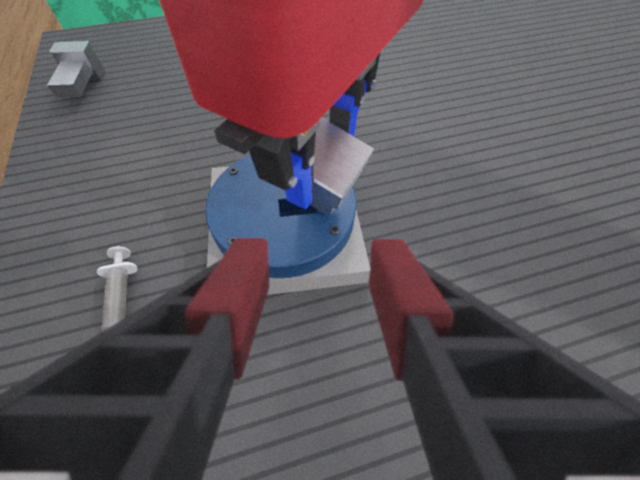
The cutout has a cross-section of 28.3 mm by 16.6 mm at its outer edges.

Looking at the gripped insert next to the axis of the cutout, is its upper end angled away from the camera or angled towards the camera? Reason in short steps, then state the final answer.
Bottom at [319, 199]
50 mm back along its center line: [327, 165]
If it were straight, that would be at [318, 145]
The difference has a component of 17.2 px towards the camera
At about 1.24 px/mm, that's 17.2 / 1.24 = 13.9 mm
Its upper end leans asin(13.9 / 50) = 16° that way, so its bottom points away from the camera
Final answer: Towards
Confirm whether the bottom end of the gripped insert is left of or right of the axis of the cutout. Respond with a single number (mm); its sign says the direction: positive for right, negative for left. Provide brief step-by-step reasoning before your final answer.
Bottom at [319, 199], cutout at [298, 206]
Gap along the axis ≈ 7.2 mm
Pushed straight in, it lands at [319, 205]
Its miss has a component of 21.0 px right
Scale that way ≈ 1.37 px/mm
Offset = 21.0 / 1.37 = 15.3 mm
Final answer: 15.3
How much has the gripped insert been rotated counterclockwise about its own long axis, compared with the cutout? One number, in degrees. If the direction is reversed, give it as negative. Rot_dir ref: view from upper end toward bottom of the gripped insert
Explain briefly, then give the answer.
Across its bottom, its midline runs from [303, 190] to [334, 208]
Matched to the cutout, that would run from [301, 200] to [336, 198]
So it's rolled about 38° clockwise
Final answer: -38
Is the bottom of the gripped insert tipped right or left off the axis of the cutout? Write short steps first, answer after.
Bottom at [319, 199]
50 mm back along its center line: [327, 165]
If it were straight, that would be at [318, 145]
The difference has a component of 7.5 px right
At about 1.73 px/mm, that's 7.5 / 1.73 = 4.3 mm
Its upper end leans asin(4.3 / 50) = 5° that way, so its bottom points left
Final answer: Left
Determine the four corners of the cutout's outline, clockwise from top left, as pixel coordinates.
[277, 199], [315, 195], [318, 213], [279, 217]
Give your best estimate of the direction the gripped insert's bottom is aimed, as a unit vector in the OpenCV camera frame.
[-0.10, 0.28, 0.95]
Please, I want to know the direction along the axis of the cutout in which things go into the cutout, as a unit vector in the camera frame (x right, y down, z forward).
[0.00, 0.53, 0.85]
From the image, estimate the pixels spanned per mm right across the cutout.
1.4
